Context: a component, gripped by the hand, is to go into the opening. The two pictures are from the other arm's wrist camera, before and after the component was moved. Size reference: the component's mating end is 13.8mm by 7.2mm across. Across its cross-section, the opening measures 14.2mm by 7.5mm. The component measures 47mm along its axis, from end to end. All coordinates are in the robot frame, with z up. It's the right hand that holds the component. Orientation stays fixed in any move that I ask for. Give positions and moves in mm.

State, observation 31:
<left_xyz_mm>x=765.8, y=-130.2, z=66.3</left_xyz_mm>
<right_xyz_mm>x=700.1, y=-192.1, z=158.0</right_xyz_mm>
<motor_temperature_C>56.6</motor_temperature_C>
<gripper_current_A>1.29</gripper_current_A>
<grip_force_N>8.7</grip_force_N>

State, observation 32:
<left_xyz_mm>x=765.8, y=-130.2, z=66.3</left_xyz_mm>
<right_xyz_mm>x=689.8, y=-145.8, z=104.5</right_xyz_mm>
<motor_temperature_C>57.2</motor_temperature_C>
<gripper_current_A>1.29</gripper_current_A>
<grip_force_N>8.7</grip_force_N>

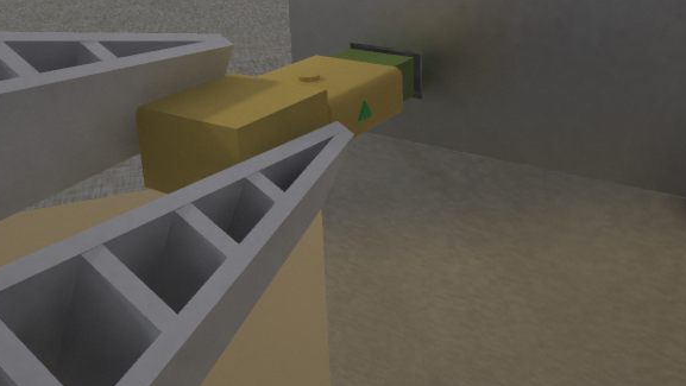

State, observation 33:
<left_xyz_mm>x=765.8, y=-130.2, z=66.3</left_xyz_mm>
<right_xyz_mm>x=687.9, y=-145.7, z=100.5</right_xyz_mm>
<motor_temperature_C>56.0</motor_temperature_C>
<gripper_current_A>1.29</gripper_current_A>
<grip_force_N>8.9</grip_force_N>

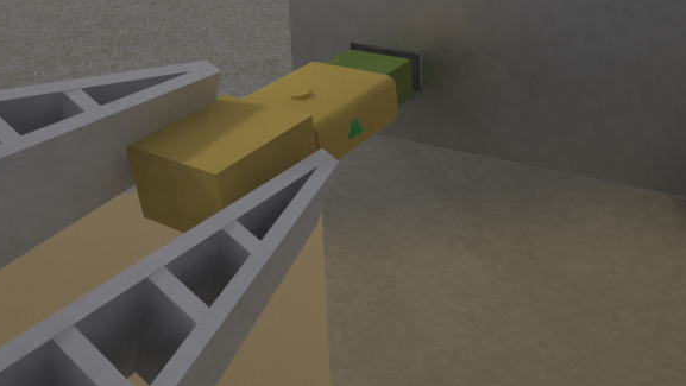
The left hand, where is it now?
x=765.8, y=-130.2, z=66.3
